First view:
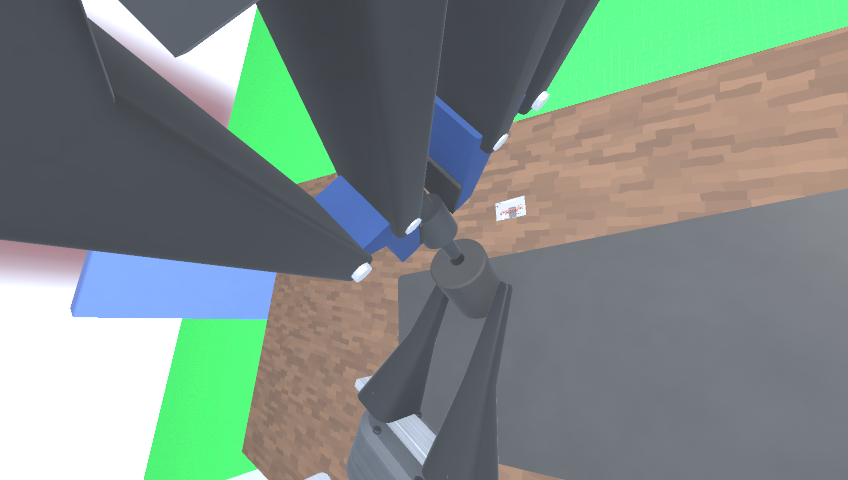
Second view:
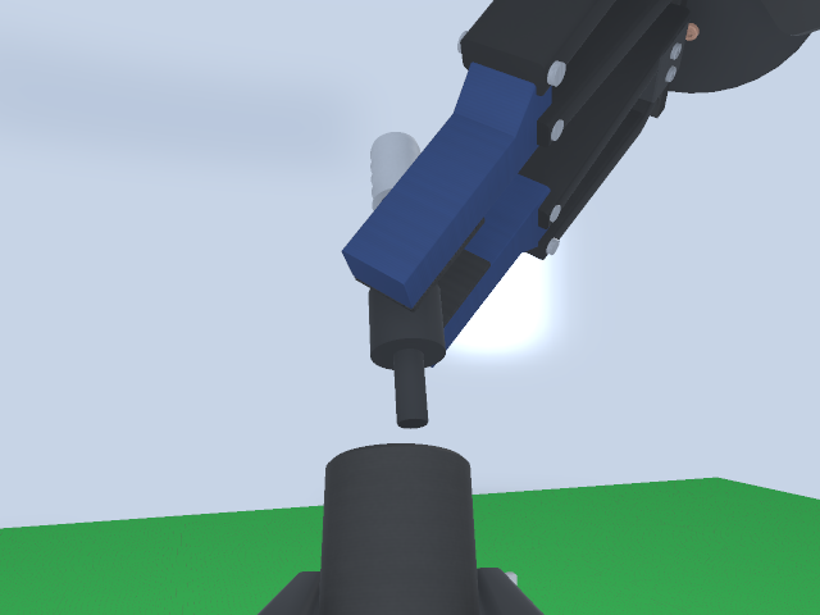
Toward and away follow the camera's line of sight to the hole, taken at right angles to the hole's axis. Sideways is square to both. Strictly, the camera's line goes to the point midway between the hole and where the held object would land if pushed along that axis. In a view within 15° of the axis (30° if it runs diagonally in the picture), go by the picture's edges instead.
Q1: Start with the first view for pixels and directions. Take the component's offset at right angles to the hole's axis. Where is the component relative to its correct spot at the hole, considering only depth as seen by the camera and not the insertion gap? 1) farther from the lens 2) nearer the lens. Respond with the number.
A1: 2

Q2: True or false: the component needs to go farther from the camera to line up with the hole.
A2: True

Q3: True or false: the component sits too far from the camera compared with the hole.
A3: False

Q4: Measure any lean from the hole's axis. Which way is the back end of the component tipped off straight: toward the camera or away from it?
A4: The back end is tipped away from the camera.

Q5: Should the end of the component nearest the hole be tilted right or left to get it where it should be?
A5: left
